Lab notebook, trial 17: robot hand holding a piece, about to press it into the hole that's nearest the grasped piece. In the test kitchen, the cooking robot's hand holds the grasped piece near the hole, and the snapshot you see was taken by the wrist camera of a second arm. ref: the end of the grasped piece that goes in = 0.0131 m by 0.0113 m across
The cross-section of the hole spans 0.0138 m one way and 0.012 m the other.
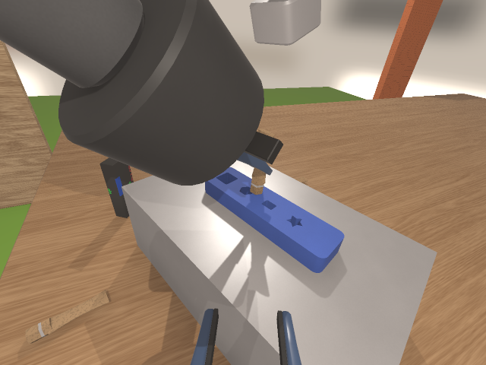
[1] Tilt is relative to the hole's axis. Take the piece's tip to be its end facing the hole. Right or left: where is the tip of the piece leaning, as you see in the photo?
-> left
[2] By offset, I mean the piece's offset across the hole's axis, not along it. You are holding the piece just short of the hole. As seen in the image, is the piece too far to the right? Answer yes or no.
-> Yes
